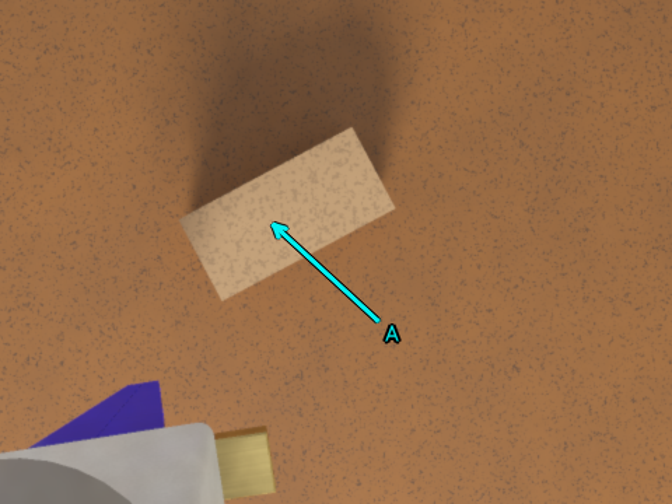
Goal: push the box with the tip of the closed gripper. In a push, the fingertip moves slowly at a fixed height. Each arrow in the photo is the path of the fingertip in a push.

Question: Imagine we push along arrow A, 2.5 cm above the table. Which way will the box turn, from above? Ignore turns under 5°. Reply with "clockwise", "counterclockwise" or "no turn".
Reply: clockwise
